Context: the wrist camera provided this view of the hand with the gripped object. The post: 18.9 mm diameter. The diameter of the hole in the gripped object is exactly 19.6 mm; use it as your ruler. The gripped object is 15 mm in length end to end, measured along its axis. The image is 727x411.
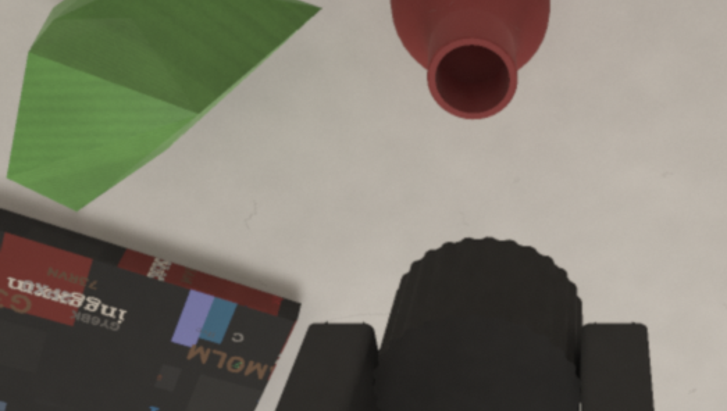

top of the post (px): (472, 79)
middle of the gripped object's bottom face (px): (489, 312)
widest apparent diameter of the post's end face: 91 px
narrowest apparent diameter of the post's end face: 83 px
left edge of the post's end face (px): (426, 79)
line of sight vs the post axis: 25°
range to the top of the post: 18.3 cm
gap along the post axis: 77 mm
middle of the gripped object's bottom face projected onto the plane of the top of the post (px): (480, 75)
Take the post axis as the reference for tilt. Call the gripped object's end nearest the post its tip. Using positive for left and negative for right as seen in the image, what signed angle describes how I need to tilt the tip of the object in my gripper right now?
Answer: 7°
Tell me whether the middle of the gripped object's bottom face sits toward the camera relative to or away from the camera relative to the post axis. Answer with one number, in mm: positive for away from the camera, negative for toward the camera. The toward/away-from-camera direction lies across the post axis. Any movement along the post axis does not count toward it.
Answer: -1
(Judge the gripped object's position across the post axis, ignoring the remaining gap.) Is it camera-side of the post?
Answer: Yes.
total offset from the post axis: 2 mm
